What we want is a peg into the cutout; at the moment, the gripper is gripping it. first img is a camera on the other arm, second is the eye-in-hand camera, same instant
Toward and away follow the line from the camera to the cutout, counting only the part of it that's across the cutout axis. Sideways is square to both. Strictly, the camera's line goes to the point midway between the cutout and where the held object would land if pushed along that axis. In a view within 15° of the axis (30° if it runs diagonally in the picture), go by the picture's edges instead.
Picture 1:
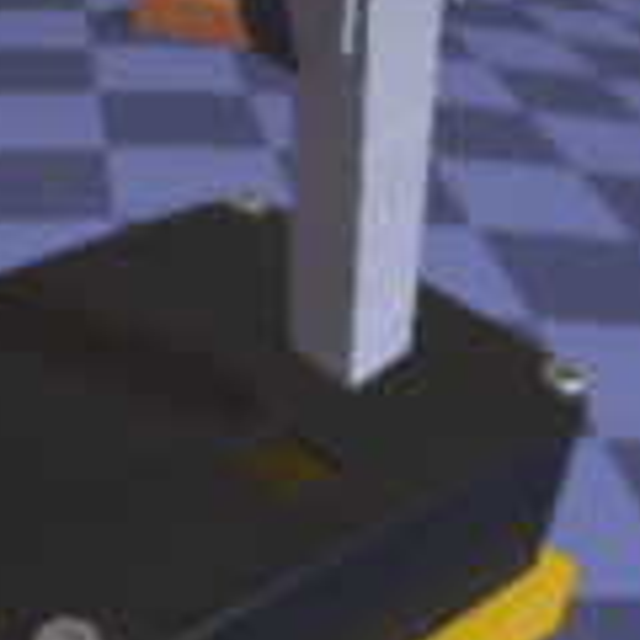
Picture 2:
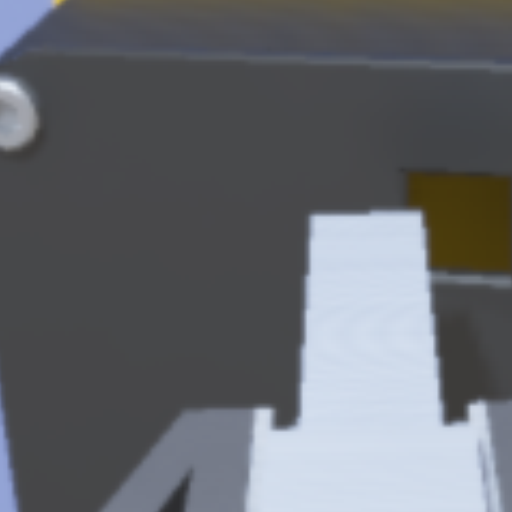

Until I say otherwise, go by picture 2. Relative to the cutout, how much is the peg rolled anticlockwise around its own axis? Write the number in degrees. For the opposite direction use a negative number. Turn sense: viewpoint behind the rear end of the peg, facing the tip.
0
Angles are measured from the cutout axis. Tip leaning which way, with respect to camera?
Away from the camera.
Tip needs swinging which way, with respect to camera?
Toward the camera.
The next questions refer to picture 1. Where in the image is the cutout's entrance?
[287, 459]
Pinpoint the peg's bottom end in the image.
[349, 347]
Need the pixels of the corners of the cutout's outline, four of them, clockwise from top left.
[228, 453], [287, 425], [346, 465], [287, 495]
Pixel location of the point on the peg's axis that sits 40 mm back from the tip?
[364, 16]
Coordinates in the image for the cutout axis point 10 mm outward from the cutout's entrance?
[297, 383]
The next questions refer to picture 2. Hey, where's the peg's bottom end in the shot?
[367, 265]
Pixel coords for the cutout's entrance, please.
[457, 228]
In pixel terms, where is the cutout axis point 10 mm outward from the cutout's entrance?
[432, 277]
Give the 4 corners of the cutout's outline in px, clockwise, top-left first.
[404, 174], [511, 179], [510, 280], [406, 274]
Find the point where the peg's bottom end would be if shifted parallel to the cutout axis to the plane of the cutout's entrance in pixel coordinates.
[407, 195]
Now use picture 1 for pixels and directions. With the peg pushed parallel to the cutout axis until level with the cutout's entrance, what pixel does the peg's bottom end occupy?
[332, 457]
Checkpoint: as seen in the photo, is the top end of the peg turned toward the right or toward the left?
left
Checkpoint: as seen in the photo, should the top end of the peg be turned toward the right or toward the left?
right
